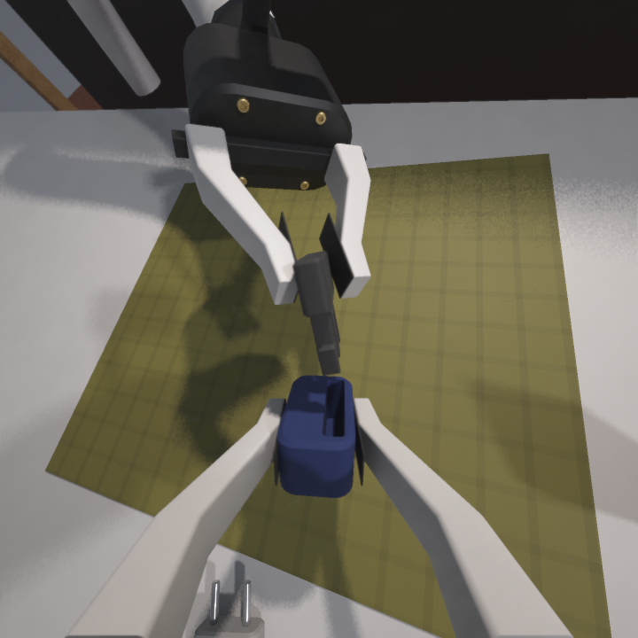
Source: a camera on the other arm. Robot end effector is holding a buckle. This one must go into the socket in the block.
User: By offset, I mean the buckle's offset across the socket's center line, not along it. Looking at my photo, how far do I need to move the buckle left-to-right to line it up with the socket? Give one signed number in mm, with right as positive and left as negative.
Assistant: +1 mm
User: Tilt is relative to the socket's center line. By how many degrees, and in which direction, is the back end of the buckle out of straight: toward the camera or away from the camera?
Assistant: 2°, away from the camera
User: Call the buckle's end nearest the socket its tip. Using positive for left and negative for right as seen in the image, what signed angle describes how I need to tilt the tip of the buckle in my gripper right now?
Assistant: 11°
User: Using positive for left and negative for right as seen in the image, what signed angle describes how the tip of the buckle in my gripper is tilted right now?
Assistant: -11°
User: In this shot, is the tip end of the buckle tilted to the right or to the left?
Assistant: It's tilted to the right.
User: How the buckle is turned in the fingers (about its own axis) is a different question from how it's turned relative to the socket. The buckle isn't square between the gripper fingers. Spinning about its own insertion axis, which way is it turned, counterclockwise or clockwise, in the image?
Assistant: clockwise
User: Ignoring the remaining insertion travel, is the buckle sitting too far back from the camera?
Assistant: Yes.
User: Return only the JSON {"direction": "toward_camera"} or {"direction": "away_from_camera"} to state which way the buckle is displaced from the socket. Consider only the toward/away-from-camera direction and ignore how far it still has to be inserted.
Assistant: {"direction": "away_from_camera"}
